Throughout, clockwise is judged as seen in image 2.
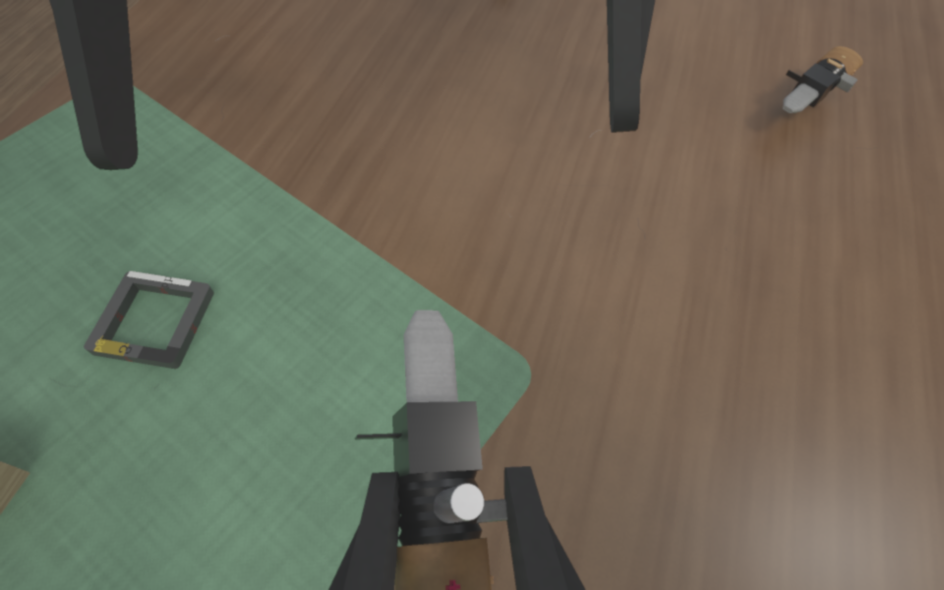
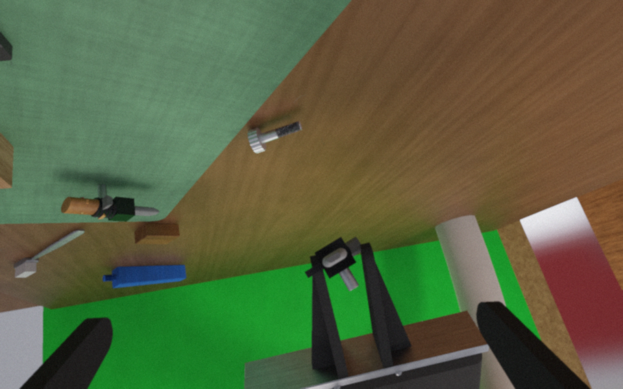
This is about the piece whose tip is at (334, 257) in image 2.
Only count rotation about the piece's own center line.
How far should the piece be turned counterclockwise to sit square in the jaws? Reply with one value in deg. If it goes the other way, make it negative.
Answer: -17
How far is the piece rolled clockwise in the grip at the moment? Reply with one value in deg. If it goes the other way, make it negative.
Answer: -17
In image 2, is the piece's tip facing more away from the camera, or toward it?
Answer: toward
